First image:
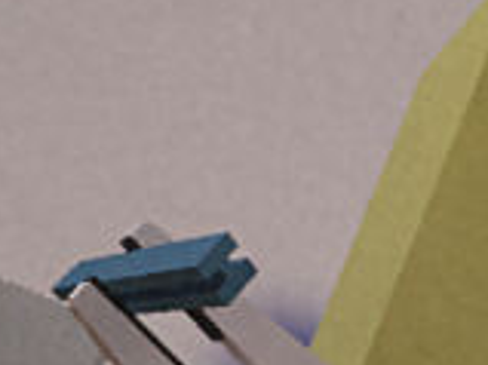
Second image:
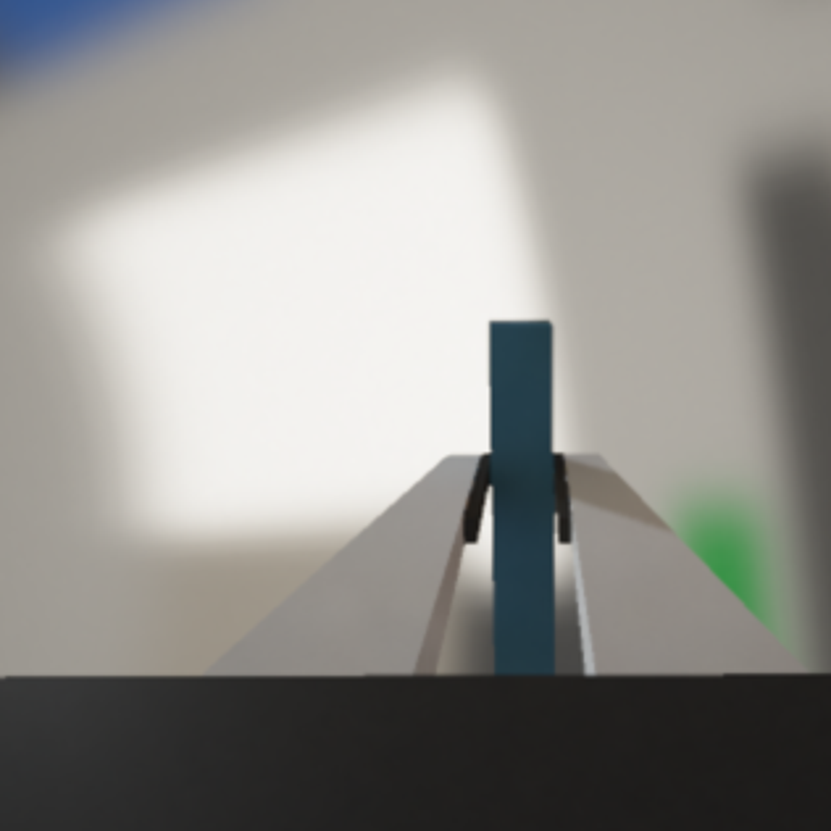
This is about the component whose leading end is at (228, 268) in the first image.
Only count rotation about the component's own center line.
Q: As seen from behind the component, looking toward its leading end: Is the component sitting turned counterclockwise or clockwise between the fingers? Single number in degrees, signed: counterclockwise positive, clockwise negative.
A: 3
